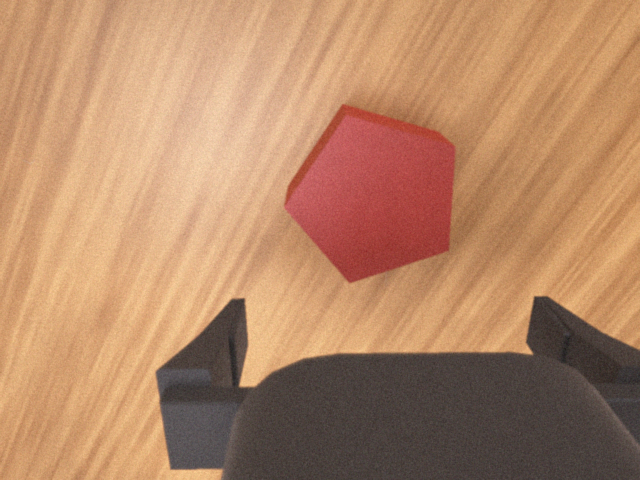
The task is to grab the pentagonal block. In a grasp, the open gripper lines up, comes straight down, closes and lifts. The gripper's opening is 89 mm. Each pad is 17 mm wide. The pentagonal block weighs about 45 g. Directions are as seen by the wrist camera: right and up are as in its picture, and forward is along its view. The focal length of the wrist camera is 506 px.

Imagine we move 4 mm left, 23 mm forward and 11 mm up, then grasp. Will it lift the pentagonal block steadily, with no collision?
No

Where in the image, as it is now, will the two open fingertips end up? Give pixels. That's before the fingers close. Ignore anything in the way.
[244, 281] and [490, 279]

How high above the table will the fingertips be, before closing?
13 mm
